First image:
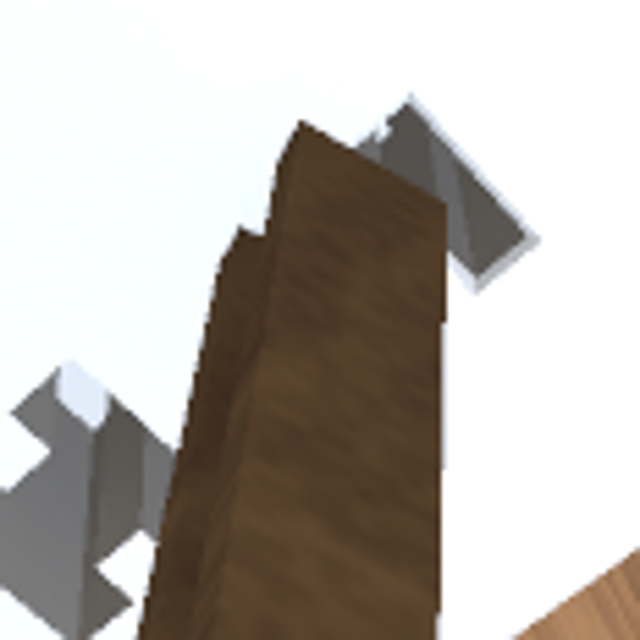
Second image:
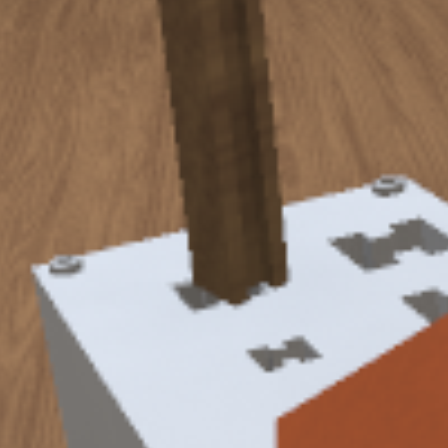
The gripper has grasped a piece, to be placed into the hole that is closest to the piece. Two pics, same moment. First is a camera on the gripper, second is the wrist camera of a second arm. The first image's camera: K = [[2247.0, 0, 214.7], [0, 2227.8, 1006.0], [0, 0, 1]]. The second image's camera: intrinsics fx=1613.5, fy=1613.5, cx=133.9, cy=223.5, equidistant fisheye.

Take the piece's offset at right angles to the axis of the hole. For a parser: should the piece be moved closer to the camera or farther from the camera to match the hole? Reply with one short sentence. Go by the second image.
It should be moved farther from the camera.

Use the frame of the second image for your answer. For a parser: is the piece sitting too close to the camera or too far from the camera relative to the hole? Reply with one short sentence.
It is too close to the camera.

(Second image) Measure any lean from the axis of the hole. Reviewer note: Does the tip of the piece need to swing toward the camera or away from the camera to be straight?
The tip needs to swing 6.5° toward the camera.

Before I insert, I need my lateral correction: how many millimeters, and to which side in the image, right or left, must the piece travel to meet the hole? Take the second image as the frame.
3.5 mm, left

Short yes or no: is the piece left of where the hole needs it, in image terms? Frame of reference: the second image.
No

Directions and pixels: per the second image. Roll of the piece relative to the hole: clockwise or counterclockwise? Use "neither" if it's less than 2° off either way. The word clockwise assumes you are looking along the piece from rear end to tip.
counterclockwise

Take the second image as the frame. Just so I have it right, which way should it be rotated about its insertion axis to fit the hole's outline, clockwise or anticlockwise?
Clockwise

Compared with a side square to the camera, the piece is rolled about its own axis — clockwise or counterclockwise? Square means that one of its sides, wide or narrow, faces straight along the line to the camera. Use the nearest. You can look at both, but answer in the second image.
counterclockwise

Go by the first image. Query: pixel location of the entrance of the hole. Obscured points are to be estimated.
(396, 236)

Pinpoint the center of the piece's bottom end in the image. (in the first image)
(332, 231)

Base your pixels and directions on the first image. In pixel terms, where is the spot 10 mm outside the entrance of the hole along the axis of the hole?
(405, 306)

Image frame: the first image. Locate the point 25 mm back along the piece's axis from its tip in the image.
(312, 388)

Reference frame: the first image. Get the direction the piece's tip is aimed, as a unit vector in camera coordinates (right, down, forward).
[0.09, -0.64, 0.76]

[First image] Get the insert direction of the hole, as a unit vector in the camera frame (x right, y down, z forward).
[0.00, -0.70, 0.71]

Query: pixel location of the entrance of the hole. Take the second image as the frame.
(220, 288)

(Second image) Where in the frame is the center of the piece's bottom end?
(241, 286)

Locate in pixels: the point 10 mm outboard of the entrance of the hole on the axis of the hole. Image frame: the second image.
(211, 231)

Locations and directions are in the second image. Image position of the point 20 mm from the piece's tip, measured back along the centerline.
(229, 175)

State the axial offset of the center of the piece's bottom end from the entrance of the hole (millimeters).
0.9

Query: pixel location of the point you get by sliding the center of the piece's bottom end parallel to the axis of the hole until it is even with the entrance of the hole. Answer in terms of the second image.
(242, 291)

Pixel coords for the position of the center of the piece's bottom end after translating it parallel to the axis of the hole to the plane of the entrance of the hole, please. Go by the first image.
(331, 225)
